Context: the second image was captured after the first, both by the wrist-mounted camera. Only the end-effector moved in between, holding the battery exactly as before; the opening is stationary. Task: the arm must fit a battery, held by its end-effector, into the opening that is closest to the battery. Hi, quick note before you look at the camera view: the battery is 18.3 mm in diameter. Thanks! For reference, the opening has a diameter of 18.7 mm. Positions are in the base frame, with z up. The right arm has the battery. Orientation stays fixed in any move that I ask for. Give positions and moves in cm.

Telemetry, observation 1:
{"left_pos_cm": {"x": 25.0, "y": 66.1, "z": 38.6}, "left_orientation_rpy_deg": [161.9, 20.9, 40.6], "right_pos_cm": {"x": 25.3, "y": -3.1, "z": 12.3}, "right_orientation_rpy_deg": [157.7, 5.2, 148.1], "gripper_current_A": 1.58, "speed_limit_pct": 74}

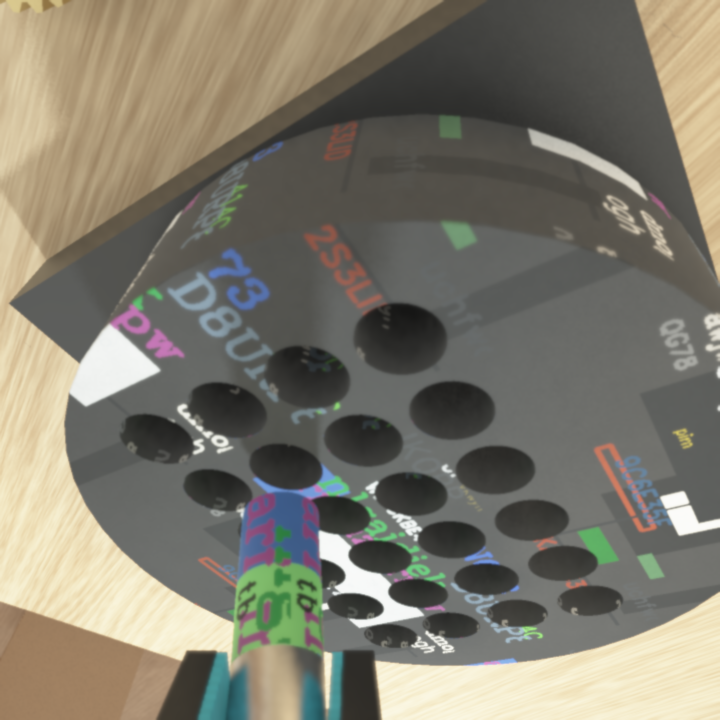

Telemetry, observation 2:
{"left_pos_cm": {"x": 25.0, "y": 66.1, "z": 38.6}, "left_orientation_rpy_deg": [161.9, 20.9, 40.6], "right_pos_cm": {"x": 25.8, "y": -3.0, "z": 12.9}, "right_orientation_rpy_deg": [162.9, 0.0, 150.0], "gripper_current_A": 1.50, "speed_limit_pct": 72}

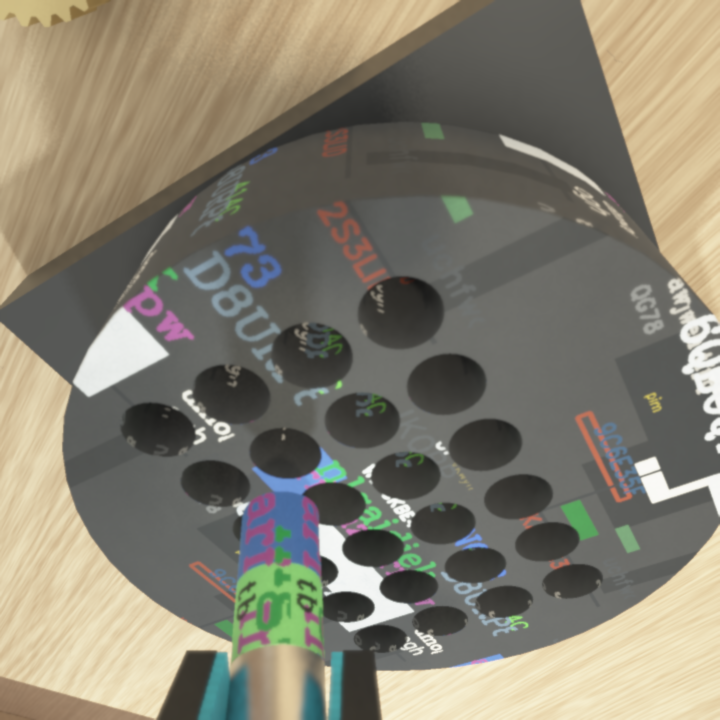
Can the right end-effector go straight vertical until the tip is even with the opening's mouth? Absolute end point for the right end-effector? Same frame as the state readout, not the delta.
{"x": 25.8, "y": -3.0, "z": 11.4}
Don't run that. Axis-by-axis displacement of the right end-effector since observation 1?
{"x": 0.5, "y": 0.1, "z": 0.6}
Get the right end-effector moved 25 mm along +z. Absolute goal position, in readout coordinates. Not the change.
{"x": 25.8, "y": -3.0, "z": 15.4}
